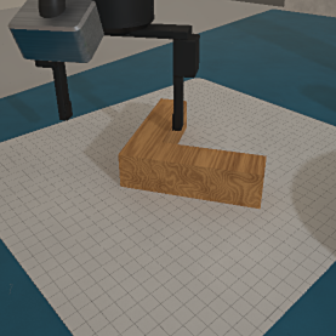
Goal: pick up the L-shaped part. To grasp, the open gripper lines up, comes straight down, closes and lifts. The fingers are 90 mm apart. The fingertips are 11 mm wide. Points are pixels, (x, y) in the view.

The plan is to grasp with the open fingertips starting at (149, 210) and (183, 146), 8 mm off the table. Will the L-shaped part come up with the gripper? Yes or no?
Yes
